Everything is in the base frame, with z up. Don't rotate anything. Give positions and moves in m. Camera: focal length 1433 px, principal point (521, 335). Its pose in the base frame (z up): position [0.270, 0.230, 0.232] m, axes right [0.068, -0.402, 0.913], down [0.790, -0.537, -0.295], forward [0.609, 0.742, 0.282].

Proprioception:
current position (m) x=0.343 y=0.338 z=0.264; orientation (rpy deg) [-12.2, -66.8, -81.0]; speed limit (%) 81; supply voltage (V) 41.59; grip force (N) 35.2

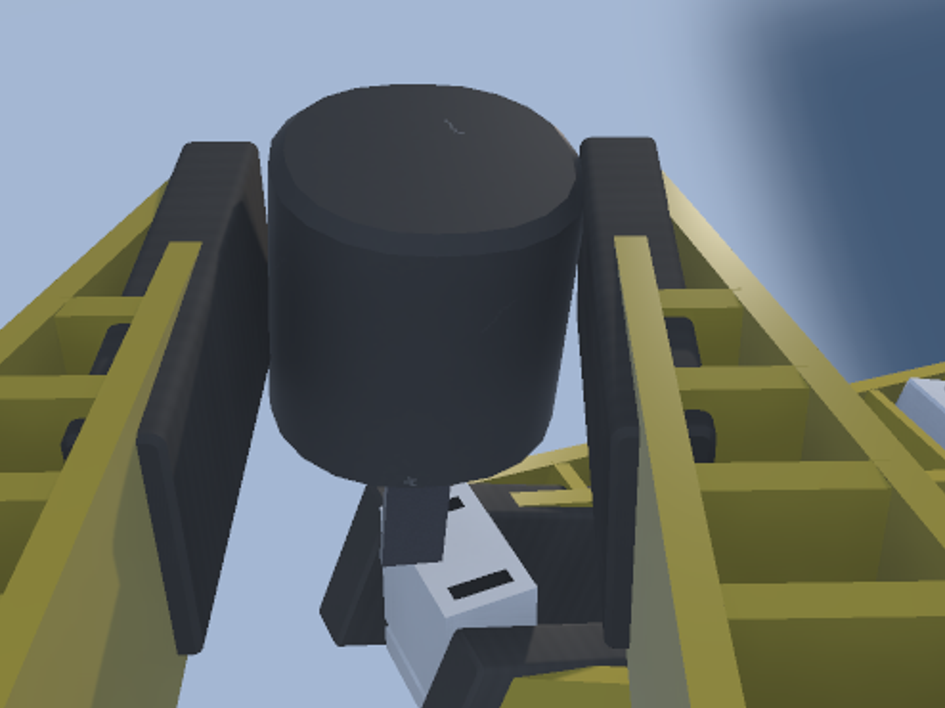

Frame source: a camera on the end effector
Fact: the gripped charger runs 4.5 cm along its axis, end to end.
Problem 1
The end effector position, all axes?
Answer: x=0.343 y=0.338 z=0.264

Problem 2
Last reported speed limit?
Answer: 81%

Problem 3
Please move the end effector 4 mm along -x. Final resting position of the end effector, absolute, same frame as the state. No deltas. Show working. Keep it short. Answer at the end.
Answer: Now at x=0.343 y=0.338 z=0.264
Move by x=-0.004 y=0.000 z=0.000
x: 0.343 - 0.004 = 0.339
y: 0.338 + 0.000 = 0.338
z: 0.264 + 0.000 = 0.264
=> x=0.339 y=0.338 z=0.264
